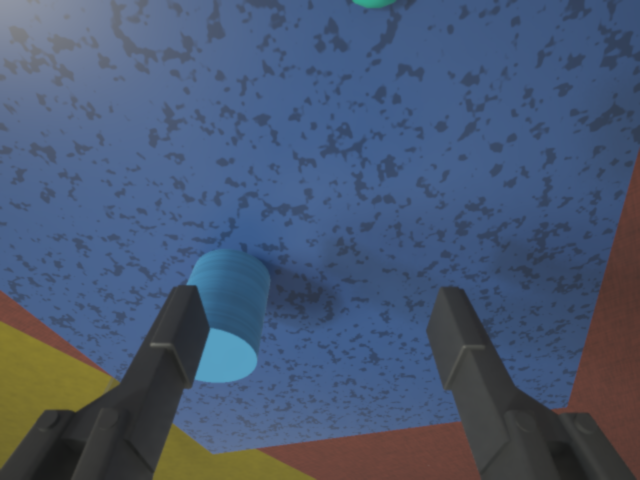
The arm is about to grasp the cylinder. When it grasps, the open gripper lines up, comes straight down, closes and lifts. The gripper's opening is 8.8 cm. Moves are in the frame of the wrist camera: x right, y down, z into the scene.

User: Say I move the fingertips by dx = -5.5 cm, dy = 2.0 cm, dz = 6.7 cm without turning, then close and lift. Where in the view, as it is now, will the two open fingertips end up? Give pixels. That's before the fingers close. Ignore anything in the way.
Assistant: [150, 318] and [300, 319]

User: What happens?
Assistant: It's held firmly, and lifts cleanly.

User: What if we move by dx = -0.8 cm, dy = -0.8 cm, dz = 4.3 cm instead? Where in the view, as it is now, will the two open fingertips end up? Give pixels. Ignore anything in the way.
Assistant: [217, 275] and [388, 276]

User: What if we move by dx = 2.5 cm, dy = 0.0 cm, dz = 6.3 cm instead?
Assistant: [286, 285] and [439, 286]

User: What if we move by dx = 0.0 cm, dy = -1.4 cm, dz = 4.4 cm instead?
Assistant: [233, 263] and [403, 264]

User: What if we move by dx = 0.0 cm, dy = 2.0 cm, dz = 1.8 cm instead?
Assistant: [218, 345] and [418, 346]

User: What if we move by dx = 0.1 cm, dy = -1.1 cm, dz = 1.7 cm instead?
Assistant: [221, 275] and [422, 276]

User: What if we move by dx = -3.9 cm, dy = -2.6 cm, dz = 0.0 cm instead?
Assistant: [103, 242] and [330, 243]

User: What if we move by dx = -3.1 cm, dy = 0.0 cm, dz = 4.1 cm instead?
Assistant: [171, 291] and [344, 293]

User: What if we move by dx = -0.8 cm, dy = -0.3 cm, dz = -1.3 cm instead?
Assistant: [167, 307] and [419, 308]
